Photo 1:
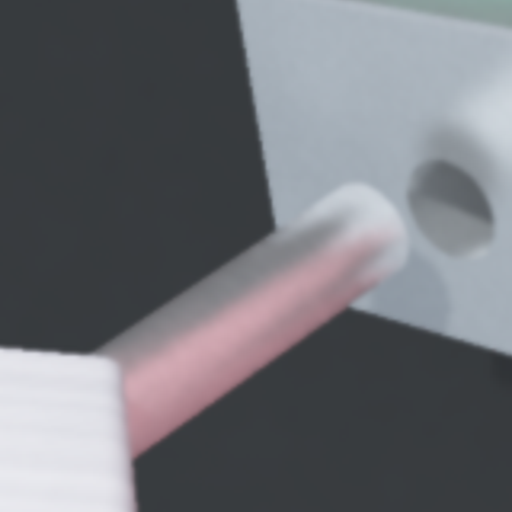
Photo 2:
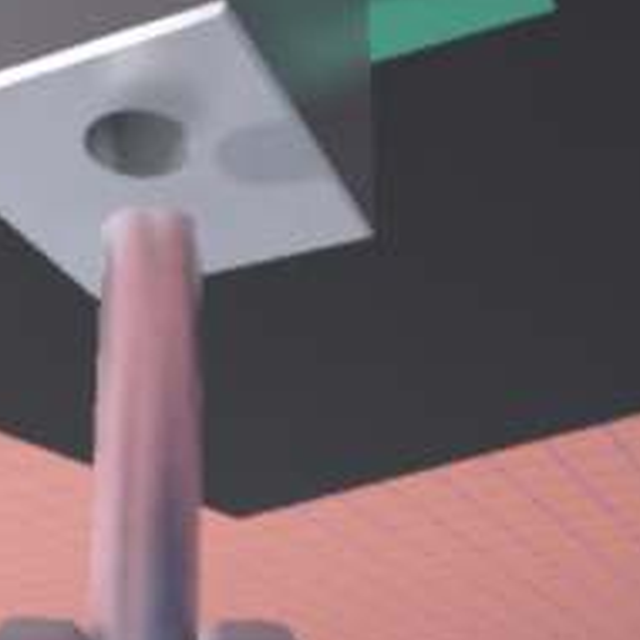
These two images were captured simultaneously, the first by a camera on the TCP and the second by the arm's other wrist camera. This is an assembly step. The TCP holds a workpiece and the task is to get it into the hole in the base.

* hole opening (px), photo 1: [450, 210]
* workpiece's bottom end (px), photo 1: [369, 229]
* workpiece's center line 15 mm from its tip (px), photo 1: [238, 319]
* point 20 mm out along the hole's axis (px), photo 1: [282, 328]
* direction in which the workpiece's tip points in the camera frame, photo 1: [0.70, -0.51, 0.50]
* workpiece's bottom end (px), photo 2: [152, 233]
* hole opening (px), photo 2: [138, 145]
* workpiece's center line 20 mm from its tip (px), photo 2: [147, 470]
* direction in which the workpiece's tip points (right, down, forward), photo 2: [0.00, -0.96, 0.28]
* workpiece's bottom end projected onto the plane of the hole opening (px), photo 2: [155, 170]
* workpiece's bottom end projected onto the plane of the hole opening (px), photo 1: [415, 197]
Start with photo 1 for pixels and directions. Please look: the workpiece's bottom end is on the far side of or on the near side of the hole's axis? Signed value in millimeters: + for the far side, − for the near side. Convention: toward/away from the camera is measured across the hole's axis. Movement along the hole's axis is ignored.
2
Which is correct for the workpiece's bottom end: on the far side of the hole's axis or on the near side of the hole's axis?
far side
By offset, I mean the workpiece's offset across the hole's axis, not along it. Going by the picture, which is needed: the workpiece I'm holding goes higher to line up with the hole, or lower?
lower
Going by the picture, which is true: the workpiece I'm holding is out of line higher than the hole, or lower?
higher
